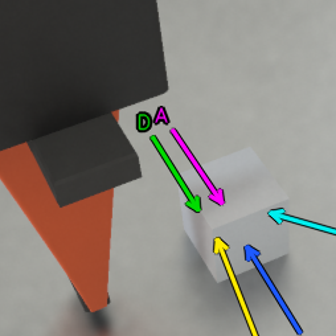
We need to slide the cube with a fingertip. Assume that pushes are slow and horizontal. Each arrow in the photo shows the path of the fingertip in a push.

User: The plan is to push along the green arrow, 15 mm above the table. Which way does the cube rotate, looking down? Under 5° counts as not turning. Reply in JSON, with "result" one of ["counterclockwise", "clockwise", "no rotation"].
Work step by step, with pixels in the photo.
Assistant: The push goes from (152, 137) to (198, 209).
In the photo, it goes mostly down.
The center of mass is at (234, 214). Projected to the push's height, it's at (233, 204).
The push's line passes left of the center of mass.
Pushing down, left of the center of mass, turns it counterclockwise.
Answer: {"result": "counterclockwise"}
